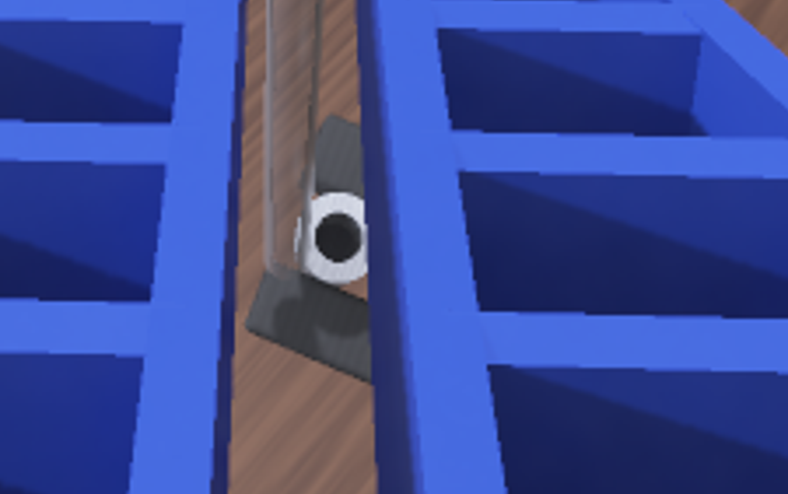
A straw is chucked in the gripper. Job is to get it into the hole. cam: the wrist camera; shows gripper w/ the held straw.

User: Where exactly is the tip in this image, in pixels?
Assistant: [286, 258]
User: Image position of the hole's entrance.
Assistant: [338, 237]
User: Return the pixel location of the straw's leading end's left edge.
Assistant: [264, 258]
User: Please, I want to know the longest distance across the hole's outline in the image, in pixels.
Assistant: 50
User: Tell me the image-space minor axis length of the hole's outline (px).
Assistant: 48
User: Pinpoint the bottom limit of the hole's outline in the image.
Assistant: [339, 262]
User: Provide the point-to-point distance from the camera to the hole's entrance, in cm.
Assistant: 24.5 cm
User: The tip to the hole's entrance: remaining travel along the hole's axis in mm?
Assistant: Unclear from nearly end-on: roughly 0 to 20 mm. A look from the side would settle it.
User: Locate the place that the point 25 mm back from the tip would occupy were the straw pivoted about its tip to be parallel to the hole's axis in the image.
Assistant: [285, 251]
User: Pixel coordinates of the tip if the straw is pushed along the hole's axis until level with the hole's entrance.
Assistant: [286, 258]
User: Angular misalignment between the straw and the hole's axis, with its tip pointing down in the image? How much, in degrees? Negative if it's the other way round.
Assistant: 17
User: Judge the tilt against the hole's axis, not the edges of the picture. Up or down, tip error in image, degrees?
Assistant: Down 17°
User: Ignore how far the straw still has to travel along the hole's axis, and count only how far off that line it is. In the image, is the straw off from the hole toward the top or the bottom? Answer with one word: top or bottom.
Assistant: bottom
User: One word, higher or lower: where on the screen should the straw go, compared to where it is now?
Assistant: higher
